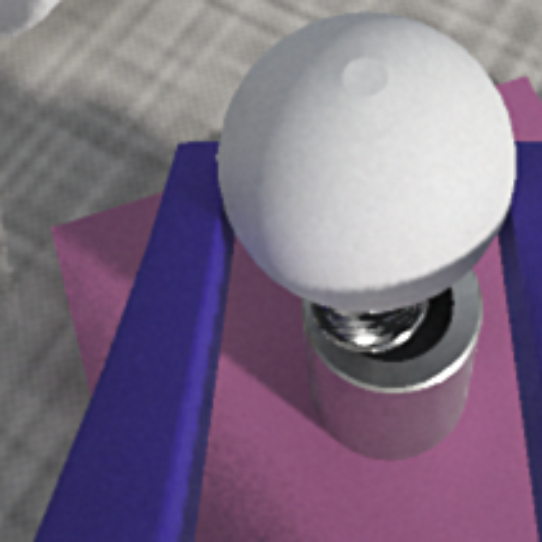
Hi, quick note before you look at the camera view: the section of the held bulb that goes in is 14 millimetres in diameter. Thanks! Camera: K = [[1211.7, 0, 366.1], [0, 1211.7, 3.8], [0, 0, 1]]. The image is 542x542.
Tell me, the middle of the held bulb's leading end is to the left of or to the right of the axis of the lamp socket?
left
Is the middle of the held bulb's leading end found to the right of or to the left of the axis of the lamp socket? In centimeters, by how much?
left, 0.3 cm
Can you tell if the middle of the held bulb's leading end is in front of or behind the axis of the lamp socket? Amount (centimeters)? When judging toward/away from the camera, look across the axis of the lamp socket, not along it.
0.0 cm
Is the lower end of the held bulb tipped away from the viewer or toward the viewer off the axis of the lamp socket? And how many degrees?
toward, 1°
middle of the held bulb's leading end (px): (368, 297)
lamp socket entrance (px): (392, 301)
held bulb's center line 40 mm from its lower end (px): (365, 107)
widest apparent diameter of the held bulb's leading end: 117 px
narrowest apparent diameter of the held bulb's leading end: 109 px
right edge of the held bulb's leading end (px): (426, 298)
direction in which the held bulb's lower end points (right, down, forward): [0.01, 0.61, 0.79]
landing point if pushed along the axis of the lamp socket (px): (368, 304)
